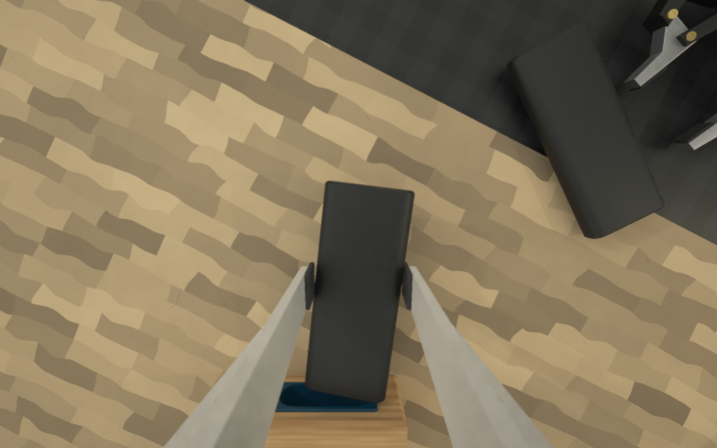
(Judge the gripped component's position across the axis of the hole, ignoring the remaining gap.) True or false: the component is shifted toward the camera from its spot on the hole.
True

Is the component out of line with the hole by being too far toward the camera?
Yes

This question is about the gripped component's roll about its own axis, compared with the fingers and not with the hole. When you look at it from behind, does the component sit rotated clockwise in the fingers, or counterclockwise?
clockwise

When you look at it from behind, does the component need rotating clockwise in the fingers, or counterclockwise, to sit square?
counterclockwise

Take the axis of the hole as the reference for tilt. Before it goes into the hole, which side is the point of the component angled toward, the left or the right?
It's angled toward the left.

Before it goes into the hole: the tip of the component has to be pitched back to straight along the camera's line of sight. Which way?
Toward the lens

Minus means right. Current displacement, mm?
-10.2 mm

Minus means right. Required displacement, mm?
10.2 mm

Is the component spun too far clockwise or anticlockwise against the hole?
clockwise
